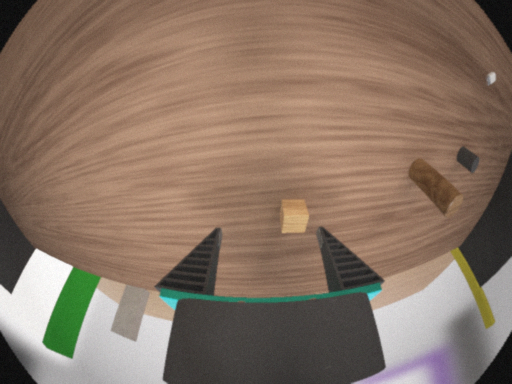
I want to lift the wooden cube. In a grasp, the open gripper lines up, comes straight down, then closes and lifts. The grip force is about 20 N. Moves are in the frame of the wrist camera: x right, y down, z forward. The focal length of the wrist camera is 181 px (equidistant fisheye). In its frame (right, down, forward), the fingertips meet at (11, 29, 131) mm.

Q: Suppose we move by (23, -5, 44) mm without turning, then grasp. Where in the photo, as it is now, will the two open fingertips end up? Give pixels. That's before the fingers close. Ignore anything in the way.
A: (254, 217) and (324, 216)

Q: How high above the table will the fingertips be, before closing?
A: 14 mm

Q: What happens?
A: It's held firmly, and lifts cleanly.

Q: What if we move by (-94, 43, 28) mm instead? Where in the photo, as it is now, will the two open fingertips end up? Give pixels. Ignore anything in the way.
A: (144, 258) and (206, 266)

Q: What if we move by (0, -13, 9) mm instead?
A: (223, 212) and (313, 212)

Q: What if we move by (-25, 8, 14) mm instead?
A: (197, 235) and (282, 237)

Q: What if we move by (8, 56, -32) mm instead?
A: (230, 318) and (334, 312)

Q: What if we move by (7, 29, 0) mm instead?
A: (232, 266) and (322, 264)

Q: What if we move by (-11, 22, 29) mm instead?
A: (216, 246) and (294, 247)
